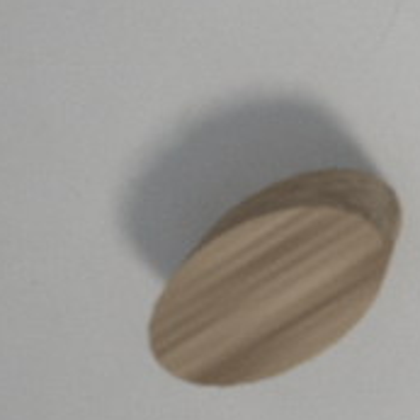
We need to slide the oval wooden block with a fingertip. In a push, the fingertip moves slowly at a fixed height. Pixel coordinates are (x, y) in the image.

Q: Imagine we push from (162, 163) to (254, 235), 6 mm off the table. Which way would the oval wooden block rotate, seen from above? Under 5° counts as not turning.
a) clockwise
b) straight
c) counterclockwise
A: b
